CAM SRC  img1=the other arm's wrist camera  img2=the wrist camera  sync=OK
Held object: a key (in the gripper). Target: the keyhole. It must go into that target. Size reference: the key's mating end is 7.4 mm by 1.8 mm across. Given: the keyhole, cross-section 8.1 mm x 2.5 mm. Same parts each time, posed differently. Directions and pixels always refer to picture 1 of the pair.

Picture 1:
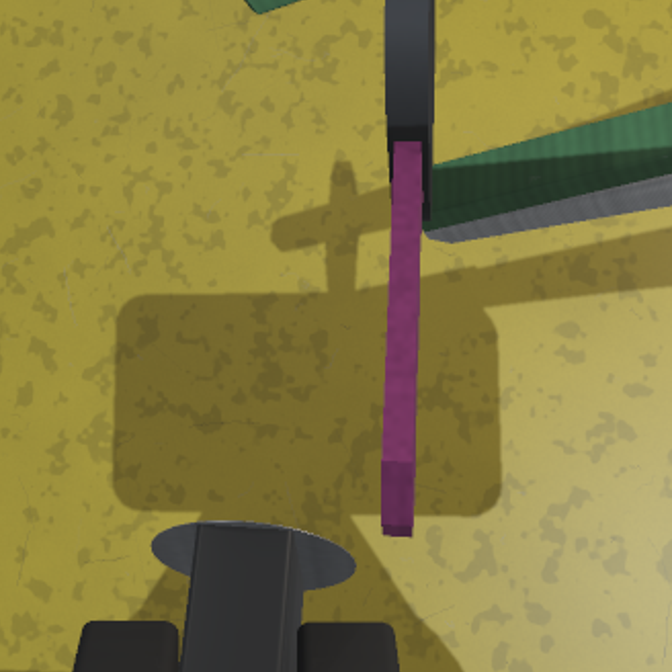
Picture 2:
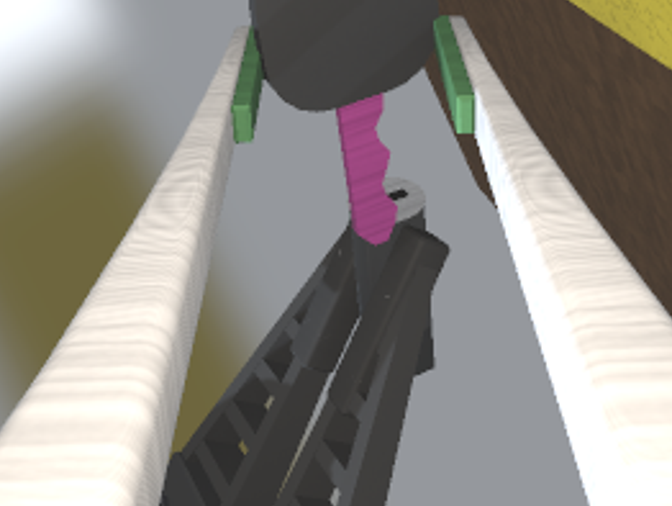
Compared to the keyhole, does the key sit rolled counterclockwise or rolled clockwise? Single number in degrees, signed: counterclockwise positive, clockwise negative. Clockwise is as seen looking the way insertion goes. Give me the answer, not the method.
-1.7

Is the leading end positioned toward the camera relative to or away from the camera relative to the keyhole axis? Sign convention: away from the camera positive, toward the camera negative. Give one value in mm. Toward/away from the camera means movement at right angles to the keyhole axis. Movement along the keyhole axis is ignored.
-6.9
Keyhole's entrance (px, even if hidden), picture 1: [252, 558]

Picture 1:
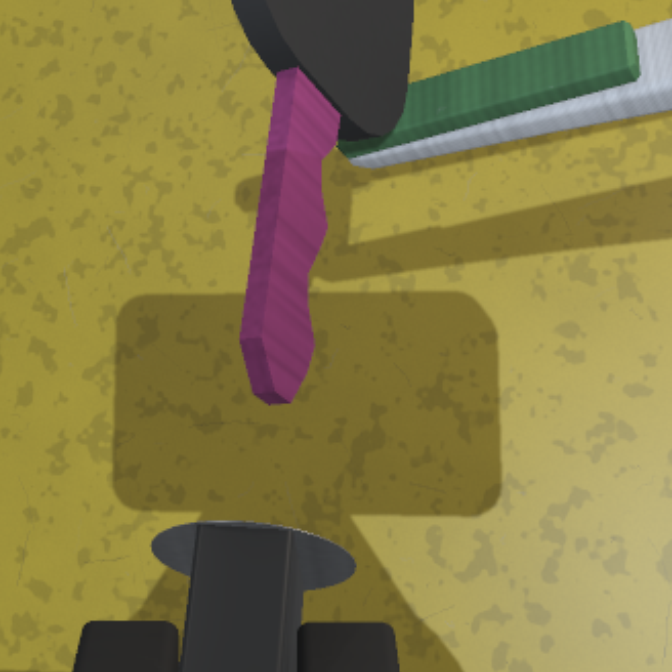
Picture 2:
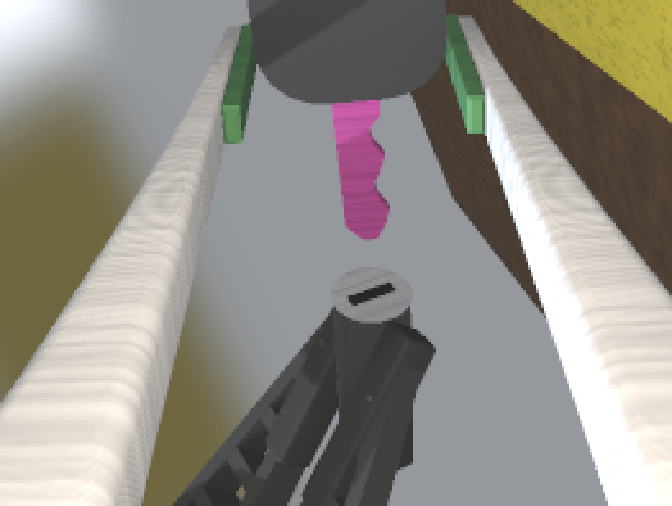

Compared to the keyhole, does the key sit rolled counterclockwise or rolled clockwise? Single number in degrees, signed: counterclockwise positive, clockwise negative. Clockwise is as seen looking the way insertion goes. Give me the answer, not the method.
-25.4

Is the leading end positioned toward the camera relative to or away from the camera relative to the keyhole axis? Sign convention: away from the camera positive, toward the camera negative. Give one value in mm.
-0.1
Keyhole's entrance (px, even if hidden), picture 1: [252, 558]
